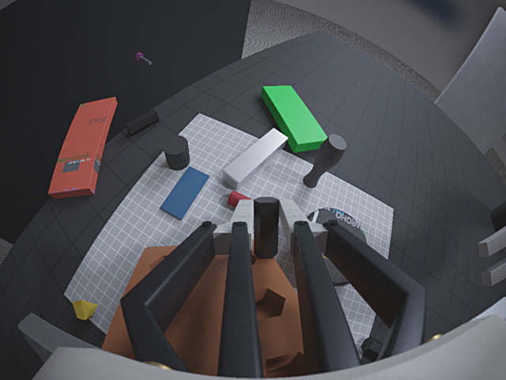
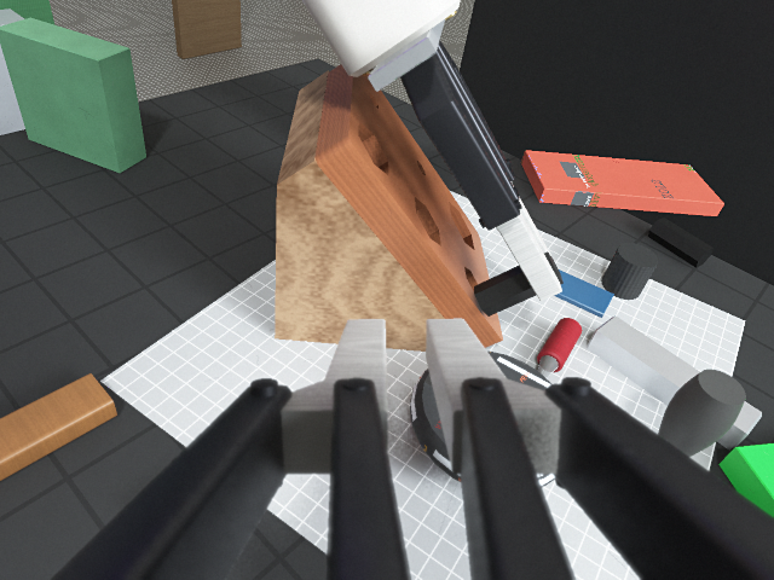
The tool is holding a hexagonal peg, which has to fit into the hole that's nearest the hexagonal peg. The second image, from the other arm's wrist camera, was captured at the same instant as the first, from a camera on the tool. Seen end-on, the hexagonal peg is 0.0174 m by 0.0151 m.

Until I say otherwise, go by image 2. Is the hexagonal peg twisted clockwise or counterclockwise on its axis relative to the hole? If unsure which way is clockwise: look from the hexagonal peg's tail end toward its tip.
Clockwise
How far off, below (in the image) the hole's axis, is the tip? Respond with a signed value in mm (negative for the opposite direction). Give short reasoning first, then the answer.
Tip at (481, 301), hole at (472, 282)
Gap along the axis ≈ 2.2 mm
Pushed straight in, it lands at (477, 303)
Its miss has a component of 20.9 px toward the bottom of the picture
Scale that way ≈ 1.89 px/mm
Offset = 20.9 / 1.89 = 11.1 mm
Answer: 11.1
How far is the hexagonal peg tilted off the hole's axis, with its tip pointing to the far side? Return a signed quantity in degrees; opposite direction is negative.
0
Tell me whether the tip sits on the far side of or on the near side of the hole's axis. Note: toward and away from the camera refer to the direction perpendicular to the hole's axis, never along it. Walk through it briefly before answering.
Image 2: tip at (481, 301), hole at (472, 282)
Image 1: tip at (265, 253), hole at (244, 259)
Let g be the gap along the axis, d the offset away from image 2's camera, and s the offset downward in image 2
s ≈ 11.0 mm
In image 2 it looks -0.4 mm out along the axis: 0.98 g + 0.22 d = -0.4
In image 1 it looks 15.7 mm across the axis (right is positive): -0.85 d + 0.52 s = 15.7
Solving: g = 2.2 mm, d = -11.7 mm
Answer: Near side
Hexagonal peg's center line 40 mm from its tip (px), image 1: (266, 200)
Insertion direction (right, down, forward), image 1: [0.01, 0.98, 0.22]
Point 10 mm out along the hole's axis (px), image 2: (489, 274)
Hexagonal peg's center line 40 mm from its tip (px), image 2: (554, 267)
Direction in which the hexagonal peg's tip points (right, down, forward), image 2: [-0.83, 0.42, 0.38]
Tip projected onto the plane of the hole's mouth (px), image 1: (265, 256)
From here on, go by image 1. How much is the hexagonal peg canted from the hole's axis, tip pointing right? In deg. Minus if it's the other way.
0
